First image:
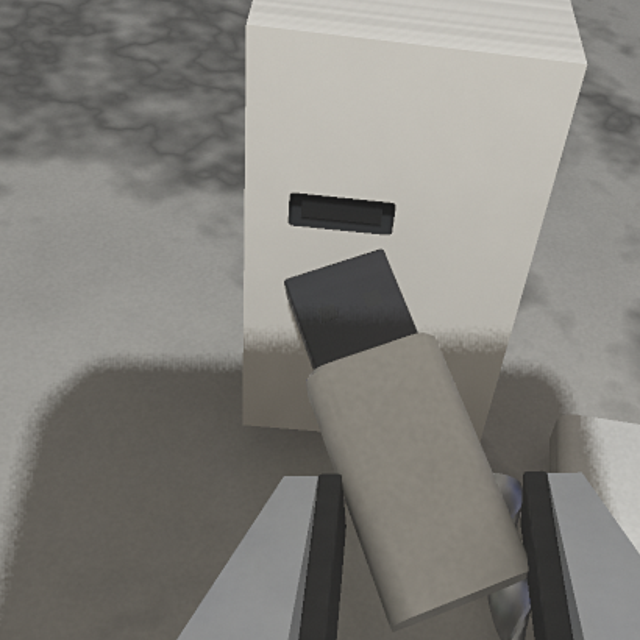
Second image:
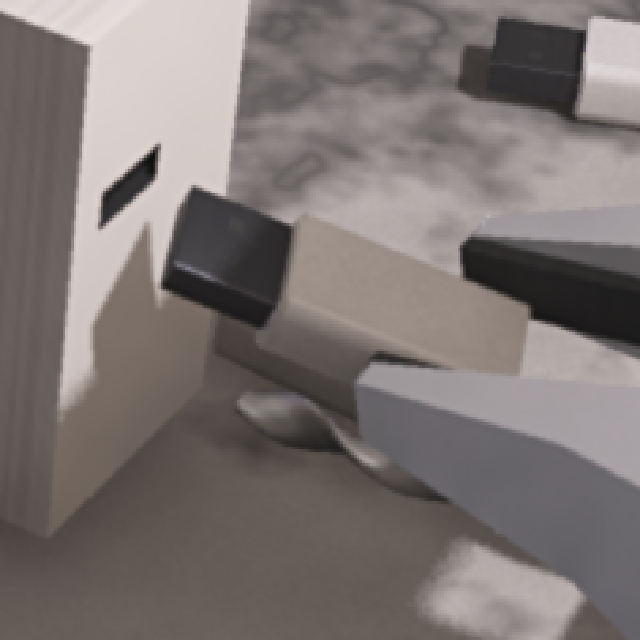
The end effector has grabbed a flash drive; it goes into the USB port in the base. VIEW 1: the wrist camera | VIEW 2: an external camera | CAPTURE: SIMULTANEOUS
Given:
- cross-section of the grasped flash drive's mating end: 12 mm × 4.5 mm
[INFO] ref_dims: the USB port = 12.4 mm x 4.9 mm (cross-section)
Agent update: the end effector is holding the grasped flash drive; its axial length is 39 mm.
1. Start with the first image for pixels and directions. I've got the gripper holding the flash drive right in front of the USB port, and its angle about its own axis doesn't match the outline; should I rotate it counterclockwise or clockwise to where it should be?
Rotate it 8.8° clockwise.
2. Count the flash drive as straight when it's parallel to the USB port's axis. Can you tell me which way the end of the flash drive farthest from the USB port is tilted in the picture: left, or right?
Right
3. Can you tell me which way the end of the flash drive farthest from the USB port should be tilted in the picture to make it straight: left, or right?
Left
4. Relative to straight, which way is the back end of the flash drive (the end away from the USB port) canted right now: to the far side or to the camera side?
Far side
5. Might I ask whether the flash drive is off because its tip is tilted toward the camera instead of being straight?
Yes
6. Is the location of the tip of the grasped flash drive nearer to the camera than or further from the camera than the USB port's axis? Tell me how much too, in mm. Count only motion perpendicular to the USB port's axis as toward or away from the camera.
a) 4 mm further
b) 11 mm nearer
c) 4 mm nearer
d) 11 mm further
a
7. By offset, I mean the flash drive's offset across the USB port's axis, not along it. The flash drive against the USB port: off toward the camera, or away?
away
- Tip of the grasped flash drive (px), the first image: x=334, y=271
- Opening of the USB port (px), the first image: x=341, y=214
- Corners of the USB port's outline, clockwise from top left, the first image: x=289, y=192, x=396, y=203, x=391, y=235, x=287, y=225
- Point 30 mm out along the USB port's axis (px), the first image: x=323, y=410
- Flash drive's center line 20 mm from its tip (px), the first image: x=395, y=428
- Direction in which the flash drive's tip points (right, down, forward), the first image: [-0.36, -0.85, 0.38]
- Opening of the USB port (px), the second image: x=129, y=186
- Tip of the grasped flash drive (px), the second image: x=175, y=235
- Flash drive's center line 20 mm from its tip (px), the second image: x=345, y=306
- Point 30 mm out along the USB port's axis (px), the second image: x=379, y=285
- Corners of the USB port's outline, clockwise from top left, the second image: x=101, y=193, x=160, y=140, x=156, y=179, x=97, y=232
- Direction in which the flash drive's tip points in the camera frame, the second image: [-0.92, -0.35, -0.17]
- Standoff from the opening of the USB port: 6 mm
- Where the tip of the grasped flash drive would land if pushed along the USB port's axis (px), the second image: x=125, y=215
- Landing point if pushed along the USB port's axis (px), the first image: x=337, y=237
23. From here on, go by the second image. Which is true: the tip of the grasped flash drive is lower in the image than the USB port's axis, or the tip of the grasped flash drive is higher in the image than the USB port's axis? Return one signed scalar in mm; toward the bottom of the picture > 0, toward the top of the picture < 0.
3
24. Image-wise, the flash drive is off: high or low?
Low
